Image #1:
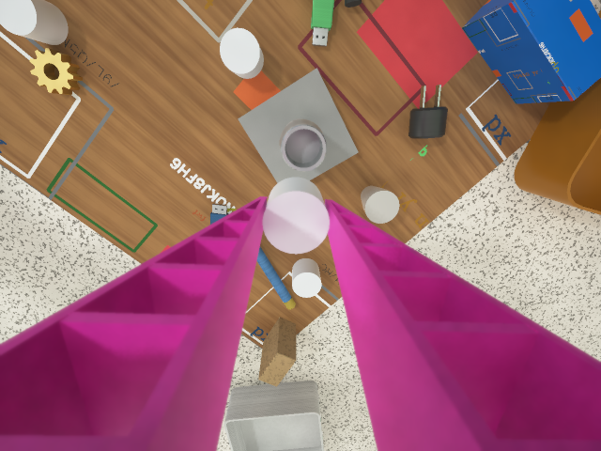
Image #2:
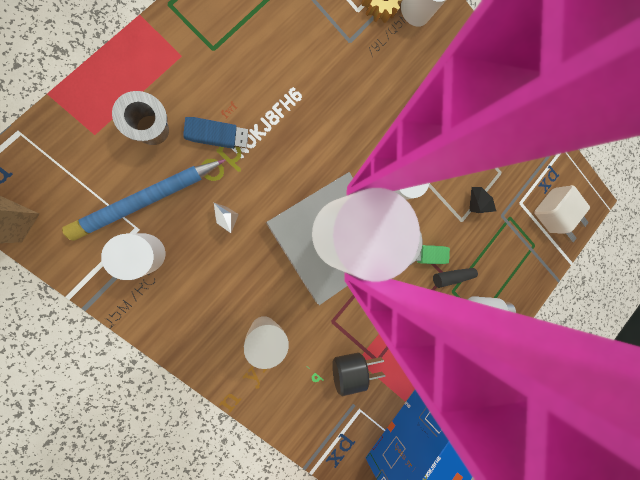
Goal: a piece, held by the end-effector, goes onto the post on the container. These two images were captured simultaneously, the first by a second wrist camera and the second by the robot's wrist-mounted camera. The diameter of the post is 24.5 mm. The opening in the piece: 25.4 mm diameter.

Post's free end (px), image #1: (303, 148)
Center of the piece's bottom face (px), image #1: (295, 204)
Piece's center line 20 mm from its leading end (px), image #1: (295, 216)
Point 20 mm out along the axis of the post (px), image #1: (305, 153)
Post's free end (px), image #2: (399, 242)
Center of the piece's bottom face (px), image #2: (346, 234)
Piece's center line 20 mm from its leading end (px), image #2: (365, 234)
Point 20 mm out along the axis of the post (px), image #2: (424, 244)
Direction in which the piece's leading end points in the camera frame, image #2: [-0.24, -0.03, 0.97]
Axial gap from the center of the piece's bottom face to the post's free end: 0.0080 m
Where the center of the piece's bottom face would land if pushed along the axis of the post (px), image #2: (341, 234)
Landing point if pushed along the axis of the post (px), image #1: (295, 200)

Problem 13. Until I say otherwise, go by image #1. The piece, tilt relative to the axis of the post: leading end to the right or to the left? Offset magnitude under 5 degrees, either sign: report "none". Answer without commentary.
none

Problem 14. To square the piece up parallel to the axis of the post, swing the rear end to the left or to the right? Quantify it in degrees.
0 degrees

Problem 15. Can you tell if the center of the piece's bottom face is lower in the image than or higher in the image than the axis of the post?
Lower
